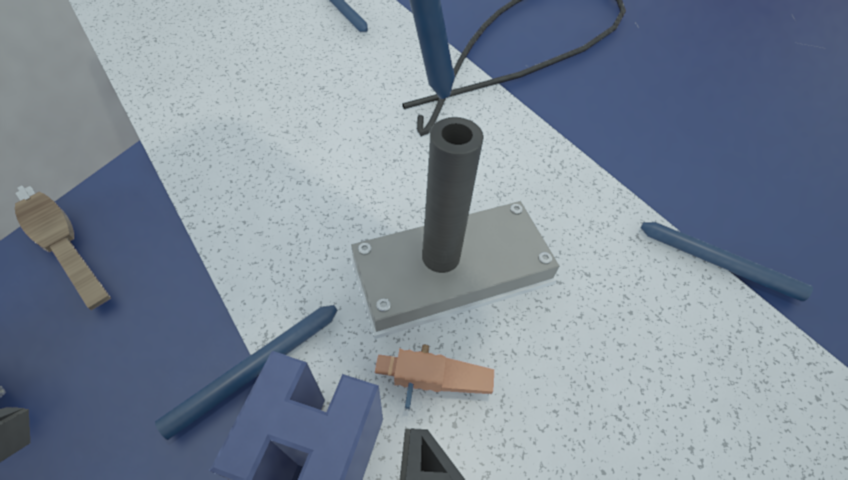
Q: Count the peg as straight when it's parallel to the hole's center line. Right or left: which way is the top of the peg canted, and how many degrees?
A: Left, 17 degrees
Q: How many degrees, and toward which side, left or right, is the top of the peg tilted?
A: 17 degrees, left
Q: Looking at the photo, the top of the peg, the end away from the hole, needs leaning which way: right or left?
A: right
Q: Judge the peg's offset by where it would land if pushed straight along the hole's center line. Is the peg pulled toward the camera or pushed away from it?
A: pushed
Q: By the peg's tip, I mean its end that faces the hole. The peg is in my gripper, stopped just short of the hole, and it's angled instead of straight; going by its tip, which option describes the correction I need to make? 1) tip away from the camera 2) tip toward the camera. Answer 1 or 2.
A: 1
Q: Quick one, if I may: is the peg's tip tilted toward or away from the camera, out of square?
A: Toward
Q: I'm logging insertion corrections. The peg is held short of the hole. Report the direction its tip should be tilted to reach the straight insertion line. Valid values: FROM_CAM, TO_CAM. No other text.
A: FROM_CAM
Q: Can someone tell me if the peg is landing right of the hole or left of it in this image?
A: It's landing left of it.
